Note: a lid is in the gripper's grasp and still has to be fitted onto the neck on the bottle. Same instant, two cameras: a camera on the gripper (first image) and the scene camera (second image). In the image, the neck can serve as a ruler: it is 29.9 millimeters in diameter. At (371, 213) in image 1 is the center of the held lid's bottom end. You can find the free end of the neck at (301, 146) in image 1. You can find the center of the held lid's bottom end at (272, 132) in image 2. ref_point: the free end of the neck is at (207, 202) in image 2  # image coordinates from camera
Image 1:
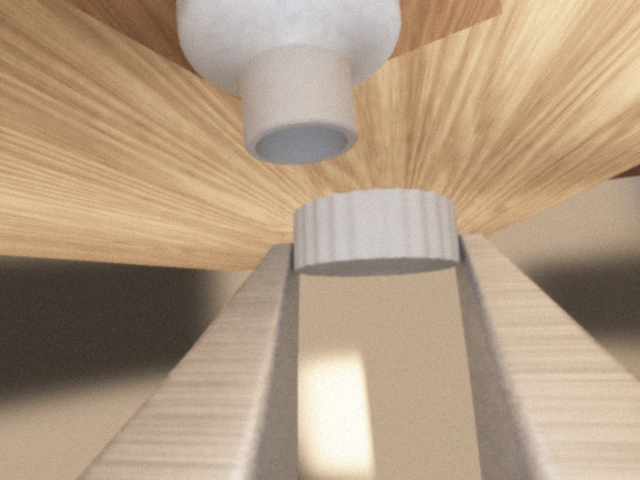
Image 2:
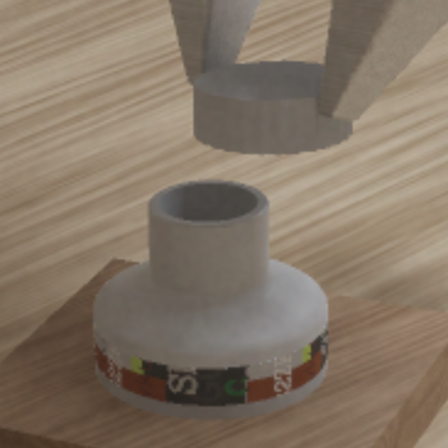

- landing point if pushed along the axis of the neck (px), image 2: (271, 212)

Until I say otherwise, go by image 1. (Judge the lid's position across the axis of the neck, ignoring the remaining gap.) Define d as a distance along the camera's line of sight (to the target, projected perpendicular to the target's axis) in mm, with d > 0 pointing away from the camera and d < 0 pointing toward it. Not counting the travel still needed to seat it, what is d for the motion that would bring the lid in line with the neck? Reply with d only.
6.9

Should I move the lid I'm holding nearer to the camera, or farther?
I should move it farther.
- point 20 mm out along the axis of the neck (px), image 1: (308, 220)
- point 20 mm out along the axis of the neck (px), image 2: (207, 128)

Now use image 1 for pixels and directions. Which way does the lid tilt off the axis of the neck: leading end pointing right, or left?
right

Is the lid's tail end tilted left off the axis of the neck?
yes
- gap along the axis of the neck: 21.3 mm

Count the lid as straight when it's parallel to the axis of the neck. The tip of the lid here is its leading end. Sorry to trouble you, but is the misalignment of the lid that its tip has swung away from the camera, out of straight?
Yes

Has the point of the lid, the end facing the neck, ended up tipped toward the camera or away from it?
Away from it
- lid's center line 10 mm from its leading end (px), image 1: (374, 255)
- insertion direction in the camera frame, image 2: [0.12, 0.89, 0.43]
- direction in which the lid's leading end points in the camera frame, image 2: [0.09, 0.93, 0.35]
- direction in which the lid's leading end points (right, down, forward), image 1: [-0.03, -0.98, 0.19]
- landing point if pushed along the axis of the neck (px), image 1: (361, 128)

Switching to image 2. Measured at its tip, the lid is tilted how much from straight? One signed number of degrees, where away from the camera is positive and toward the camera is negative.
-5°

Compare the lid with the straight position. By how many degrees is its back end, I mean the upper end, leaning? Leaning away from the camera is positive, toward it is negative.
+5°
